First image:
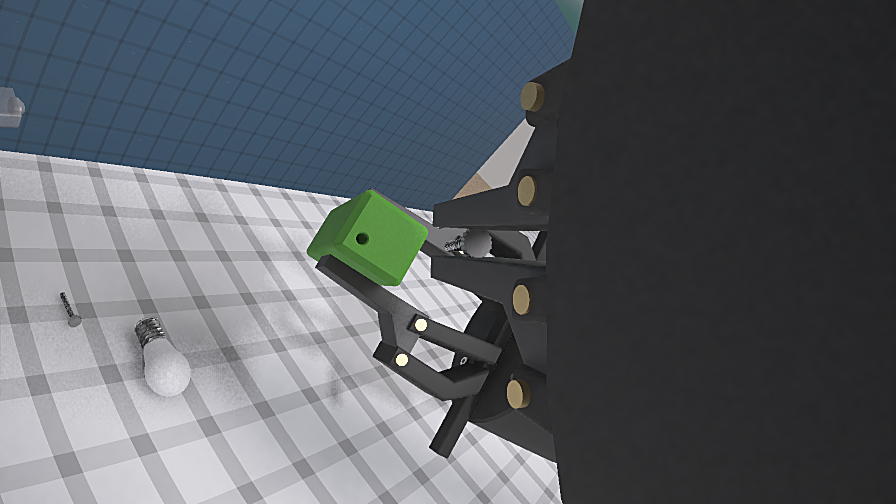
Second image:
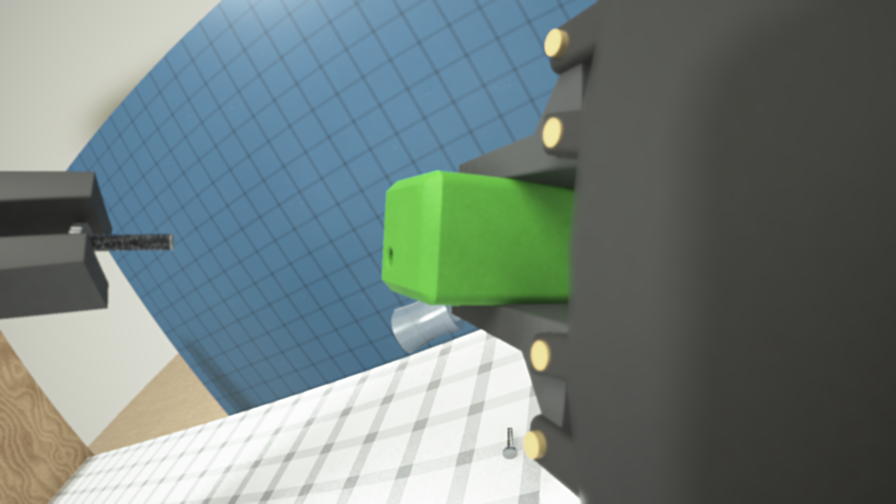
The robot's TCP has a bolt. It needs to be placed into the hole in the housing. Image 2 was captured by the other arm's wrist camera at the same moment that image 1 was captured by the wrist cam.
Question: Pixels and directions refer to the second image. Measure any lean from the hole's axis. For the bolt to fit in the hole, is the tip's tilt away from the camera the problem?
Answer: No
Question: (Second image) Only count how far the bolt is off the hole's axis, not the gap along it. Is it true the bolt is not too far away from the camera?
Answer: Yes
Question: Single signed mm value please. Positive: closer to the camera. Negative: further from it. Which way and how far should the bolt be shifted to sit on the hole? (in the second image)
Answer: -12.2
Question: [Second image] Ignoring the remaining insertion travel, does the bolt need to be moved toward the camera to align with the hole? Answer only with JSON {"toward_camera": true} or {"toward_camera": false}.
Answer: {"toward_camera": false}
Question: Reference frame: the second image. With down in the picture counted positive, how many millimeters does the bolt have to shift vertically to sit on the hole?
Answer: 1.4 mm
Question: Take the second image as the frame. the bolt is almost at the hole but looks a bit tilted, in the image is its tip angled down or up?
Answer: its tip is angled up.
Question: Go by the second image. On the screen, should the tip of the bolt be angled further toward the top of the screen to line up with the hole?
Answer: No
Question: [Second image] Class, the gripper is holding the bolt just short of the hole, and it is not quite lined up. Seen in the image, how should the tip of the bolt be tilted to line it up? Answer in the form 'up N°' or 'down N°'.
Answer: down 3°
